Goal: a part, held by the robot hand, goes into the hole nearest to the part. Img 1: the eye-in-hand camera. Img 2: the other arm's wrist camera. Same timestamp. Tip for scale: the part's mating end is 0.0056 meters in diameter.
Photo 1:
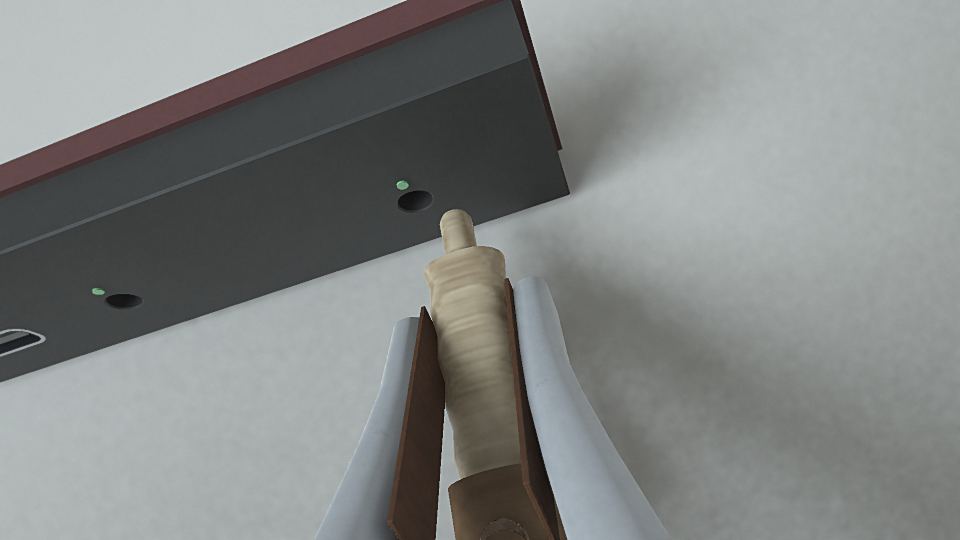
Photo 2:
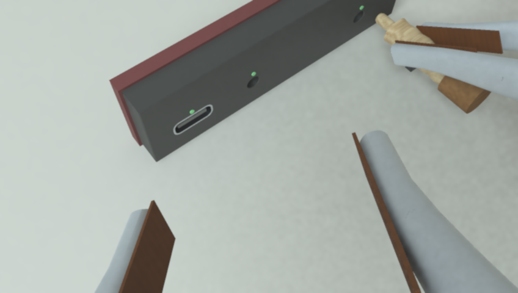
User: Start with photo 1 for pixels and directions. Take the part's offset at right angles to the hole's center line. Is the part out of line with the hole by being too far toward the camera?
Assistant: Yes

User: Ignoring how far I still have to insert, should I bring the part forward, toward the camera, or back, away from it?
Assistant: I should bring it back.

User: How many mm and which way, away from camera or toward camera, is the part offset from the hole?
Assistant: 3 mm toward the camera.

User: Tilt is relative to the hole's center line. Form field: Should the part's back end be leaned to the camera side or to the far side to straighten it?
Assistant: The back end should be leaned 2° to the far side.

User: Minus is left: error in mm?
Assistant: 6 mm

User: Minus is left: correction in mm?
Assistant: -6 mm

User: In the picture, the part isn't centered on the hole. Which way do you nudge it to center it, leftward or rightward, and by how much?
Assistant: Leftward, 6 mm
